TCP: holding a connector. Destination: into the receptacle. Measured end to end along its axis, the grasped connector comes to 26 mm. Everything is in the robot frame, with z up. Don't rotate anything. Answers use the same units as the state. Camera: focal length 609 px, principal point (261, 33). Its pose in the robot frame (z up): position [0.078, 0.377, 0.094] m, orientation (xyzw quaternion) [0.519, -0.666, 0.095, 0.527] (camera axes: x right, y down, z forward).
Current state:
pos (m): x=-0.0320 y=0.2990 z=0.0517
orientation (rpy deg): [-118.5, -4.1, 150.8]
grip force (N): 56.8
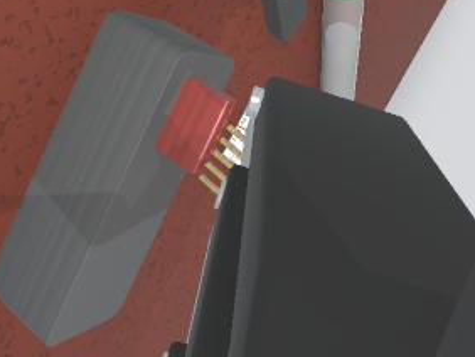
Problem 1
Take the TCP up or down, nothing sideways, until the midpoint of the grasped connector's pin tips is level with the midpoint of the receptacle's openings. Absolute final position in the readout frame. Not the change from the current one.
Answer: x=-0.0320 y=0.2990 z=0.0497
